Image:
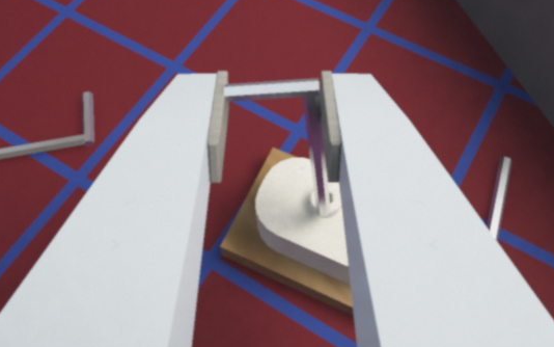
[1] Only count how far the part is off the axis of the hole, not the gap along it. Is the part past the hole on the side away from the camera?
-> No

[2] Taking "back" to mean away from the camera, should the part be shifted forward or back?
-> back

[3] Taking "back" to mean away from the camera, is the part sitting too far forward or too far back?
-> too far forward

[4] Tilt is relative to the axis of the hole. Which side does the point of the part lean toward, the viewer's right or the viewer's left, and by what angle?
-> The viewer's right, 6°

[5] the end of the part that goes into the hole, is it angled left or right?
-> right

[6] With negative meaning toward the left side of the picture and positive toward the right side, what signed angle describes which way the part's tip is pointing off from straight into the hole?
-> +6°

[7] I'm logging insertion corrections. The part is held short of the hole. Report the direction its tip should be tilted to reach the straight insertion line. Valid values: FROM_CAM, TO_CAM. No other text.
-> FROM_CAM
